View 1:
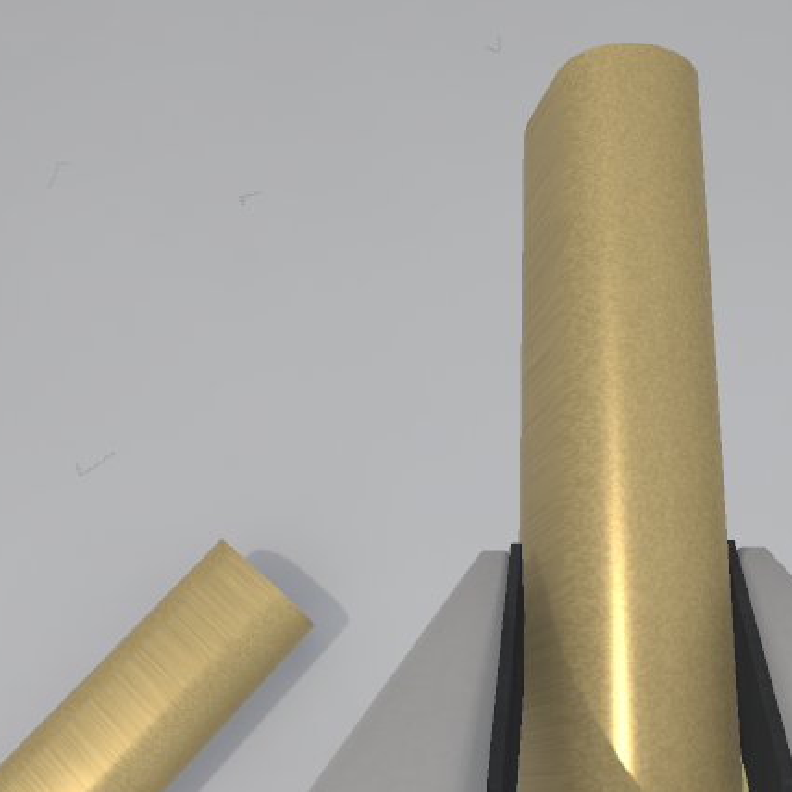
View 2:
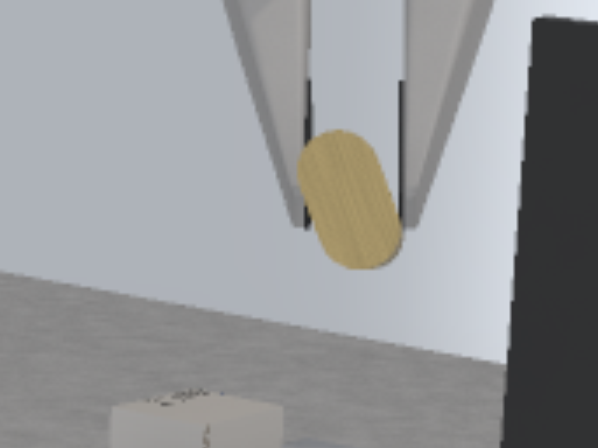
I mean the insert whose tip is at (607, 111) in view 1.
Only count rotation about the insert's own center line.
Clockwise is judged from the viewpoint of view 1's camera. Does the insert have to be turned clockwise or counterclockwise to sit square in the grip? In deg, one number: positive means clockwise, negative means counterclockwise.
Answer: -20
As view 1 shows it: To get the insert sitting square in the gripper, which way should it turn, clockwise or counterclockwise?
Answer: Counterclockwise
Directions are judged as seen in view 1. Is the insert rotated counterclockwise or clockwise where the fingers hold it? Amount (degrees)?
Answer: 20° clockwise
